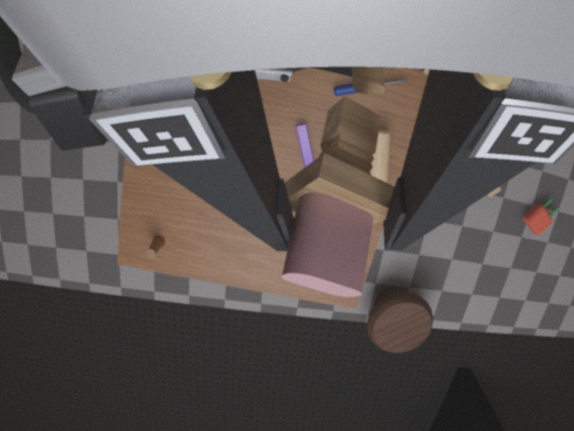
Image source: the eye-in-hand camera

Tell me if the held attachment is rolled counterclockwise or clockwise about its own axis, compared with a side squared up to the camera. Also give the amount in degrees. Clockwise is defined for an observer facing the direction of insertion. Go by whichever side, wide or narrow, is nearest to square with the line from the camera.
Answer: 28° clockwise

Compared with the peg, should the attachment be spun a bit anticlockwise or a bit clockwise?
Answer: anticlockwise

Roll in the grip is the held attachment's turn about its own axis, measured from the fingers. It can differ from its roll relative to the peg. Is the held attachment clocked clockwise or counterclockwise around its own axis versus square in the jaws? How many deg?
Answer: 32° clockwise

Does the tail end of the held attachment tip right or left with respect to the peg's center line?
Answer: left

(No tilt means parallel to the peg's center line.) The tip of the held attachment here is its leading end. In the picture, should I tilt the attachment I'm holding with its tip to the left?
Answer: Yes

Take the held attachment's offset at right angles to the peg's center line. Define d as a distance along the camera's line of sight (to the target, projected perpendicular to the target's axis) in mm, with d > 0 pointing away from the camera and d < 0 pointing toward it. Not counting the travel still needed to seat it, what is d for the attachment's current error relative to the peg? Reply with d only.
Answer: -2.5

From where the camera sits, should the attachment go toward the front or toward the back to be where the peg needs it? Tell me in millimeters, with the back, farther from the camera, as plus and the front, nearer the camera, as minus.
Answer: +2.5 mm

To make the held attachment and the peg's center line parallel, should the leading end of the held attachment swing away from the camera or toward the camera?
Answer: toward

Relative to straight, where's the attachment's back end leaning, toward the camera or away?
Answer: It's leaning toward the camera.

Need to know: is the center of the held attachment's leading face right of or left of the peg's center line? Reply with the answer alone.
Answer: left

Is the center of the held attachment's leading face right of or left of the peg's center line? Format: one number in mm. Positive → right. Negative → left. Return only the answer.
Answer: -6.8

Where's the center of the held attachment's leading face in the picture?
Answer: x=354, y=112

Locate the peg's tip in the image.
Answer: x=368, y=88

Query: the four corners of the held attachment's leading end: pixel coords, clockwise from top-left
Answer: x=327, y=110, x=344, y=95, x=382, y=115, x=363, y=128

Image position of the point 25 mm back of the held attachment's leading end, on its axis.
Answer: x=345, y=162

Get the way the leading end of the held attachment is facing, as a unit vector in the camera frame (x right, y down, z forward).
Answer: [0.17, -0.96, 0.24]

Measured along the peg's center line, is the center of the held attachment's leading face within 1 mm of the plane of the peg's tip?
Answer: no

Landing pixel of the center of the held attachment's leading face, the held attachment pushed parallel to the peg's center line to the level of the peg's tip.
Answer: x=353, y=85
